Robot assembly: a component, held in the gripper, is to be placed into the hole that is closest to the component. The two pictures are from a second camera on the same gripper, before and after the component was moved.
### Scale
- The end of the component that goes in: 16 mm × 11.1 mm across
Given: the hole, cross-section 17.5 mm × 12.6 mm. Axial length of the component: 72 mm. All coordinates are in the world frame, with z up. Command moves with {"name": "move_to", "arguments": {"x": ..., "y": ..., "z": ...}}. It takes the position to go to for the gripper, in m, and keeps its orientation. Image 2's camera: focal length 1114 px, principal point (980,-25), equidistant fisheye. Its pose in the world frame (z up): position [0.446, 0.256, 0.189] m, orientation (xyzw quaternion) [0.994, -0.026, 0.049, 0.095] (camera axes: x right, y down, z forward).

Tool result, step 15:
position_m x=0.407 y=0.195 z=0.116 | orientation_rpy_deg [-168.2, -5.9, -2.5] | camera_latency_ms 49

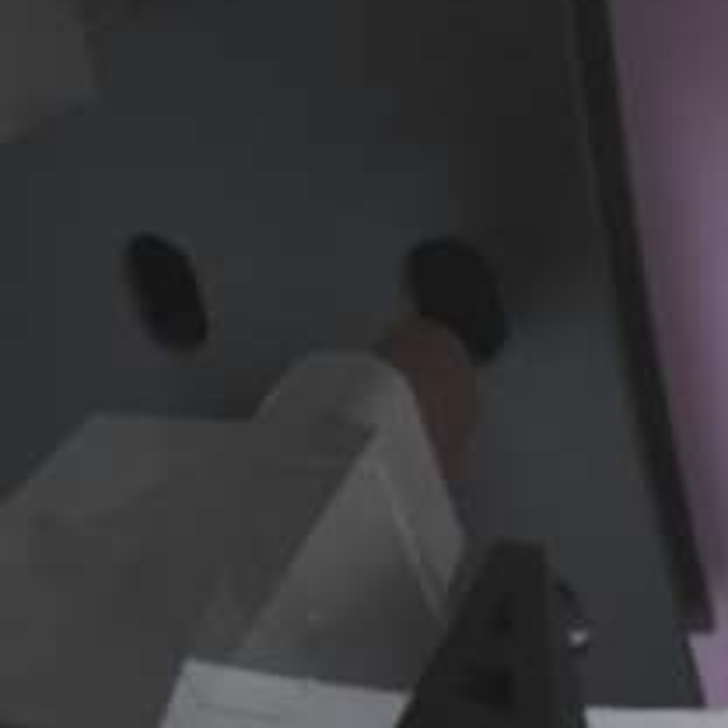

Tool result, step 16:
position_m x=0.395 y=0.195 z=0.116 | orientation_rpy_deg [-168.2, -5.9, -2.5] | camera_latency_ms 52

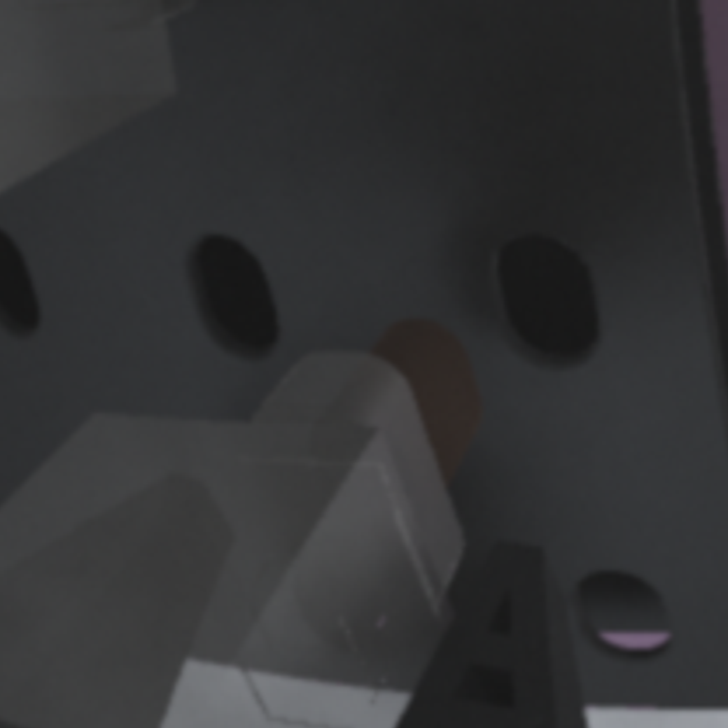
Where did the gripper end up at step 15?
x=0.407 y=0.195 z=0.116
